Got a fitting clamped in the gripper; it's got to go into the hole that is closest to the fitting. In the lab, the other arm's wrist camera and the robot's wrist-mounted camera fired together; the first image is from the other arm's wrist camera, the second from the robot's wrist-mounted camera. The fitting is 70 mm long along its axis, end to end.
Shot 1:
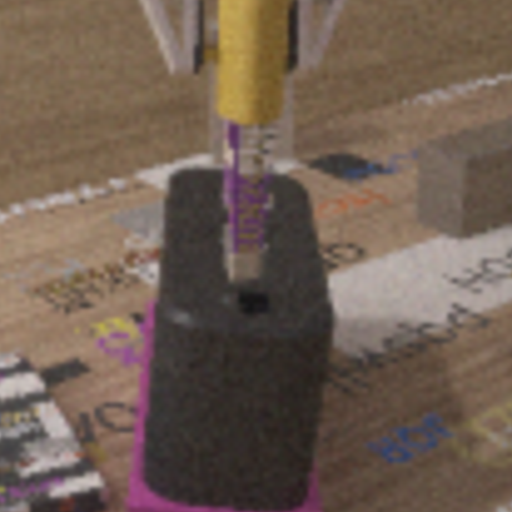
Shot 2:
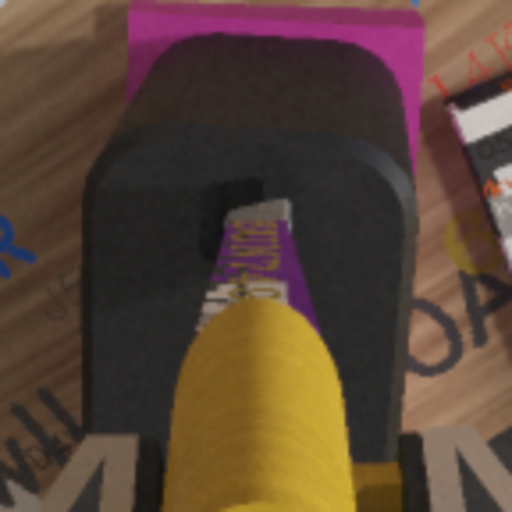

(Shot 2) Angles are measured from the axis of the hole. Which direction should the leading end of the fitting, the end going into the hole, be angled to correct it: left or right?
right

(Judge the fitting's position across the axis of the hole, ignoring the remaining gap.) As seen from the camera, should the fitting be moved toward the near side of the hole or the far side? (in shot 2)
far

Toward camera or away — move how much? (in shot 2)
1.6 mm away from the camera.

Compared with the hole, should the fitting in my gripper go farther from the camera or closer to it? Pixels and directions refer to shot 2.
It should go farther from the camera.

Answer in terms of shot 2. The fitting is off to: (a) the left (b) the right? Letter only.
b

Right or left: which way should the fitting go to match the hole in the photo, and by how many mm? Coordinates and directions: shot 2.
Left, 3.8 mm

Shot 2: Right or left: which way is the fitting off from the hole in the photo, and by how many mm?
Right, 3.8 mm

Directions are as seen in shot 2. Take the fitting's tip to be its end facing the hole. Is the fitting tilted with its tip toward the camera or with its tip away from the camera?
It's tilted 2° with its tip toward the camera.
